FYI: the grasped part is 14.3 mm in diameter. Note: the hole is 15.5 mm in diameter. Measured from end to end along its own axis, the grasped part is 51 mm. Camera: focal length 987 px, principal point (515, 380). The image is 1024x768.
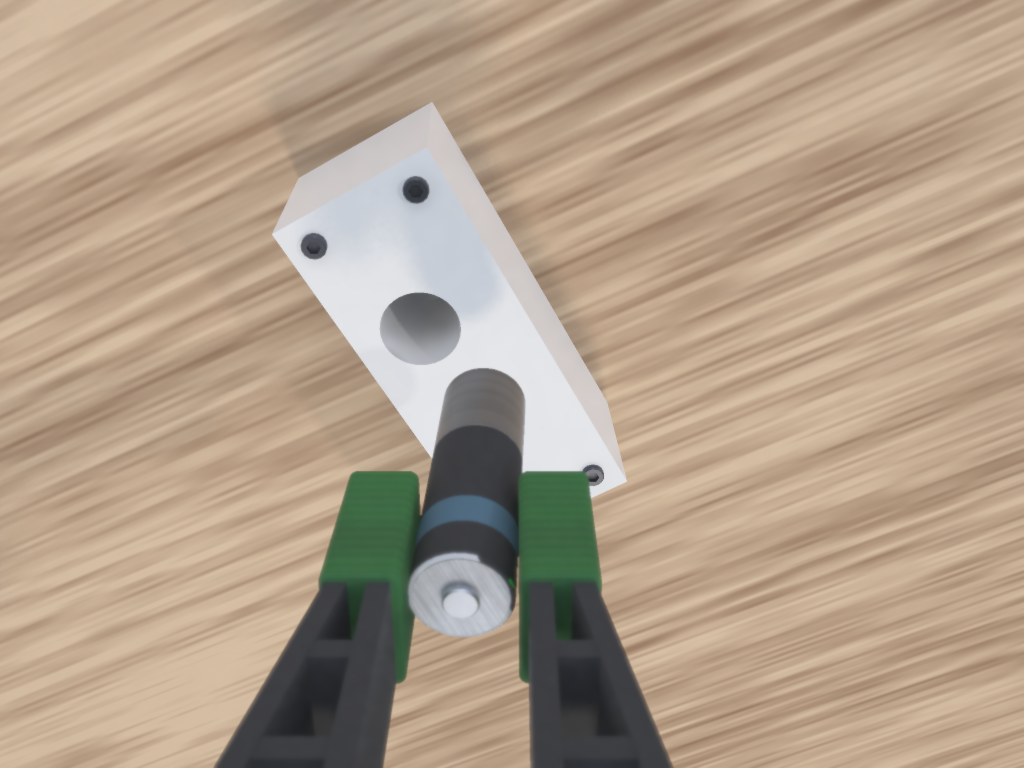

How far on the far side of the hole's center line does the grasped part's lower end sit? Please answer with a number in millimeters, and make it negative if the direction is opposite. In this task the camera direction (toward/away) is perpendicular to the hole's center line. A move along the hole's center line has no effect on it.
2.8
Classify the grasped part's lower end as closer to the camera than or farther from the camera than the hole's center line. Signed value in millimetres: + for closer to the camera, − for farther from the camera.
-2.8
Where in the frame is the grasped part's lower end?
(484, 402)
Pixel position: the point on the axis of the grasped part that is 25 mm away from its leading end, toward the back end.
(474, 486)
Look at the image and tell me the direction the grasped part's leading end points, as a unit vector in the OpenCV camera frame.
[0.03, -0.49, 0.87]
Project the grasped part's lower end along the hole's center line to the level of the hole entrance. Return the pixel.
(482, 344)
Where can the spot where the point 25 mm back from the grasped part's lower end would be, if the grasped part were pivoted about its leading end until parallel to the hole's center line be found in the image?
(487, 485)
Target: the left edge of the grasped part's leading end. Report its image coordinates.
(443, 400)
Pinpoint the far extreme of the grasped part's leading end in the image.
(483, 437)
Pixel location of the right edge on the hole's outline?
(460, 330)
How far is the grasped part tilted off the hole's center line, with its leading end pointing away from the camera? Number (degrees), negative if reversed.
-0.4
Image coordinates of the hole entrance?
(420, 329)
